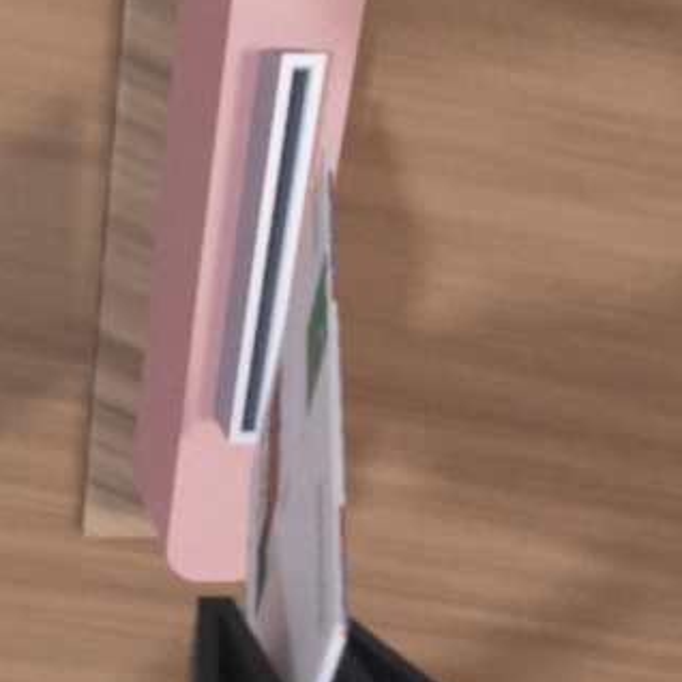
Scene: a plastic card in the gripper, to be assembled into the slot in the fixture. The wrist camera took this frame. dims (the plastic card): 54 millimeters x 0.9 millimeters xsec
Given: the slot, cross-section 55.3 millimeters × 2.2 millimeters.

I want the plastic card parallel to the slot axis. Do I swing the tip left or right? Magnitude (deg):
Left, 13°
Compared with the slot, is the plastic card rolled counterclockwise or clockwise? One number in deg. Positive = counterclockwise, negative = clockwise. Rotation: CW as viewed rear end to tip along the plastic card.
0
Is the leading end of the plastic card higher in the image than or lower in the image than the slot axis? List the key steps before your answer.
Tip at (285, 327), slot at (273, 264)
Gap along the axis ≈ 17.4 mm
Pushed straight in, it lands at (254, 295)
Its miss has a component of 31.9 px down in the image
Scale that way ≈ 6.49 px/mm
Offset = 31.9 / 6.49 = 4.9 mm
=> Lower
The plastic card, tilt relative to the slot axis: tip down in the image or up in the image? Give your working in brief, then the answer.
Tip at (285, 327)
50 mm back along its center line: (281, 562)
If it were straight, that would be at (418, 460)
The difference has a component of 117.5 px down in the image
At about 8.36 px/mm, that's 117.5 / 8.36 = 14.1 mm
Its rear end leans asin(14.1 / 50) = 16° that way, so its tip points up in the image
=> Up
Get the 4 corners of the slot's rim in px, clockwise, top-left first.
(294, 71), (309, 71), (255, 430), (242, 430)
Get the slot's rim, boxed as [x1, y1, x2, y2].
[242, 71, 309, 430]
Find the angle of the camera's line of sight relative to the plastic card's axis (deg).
32°
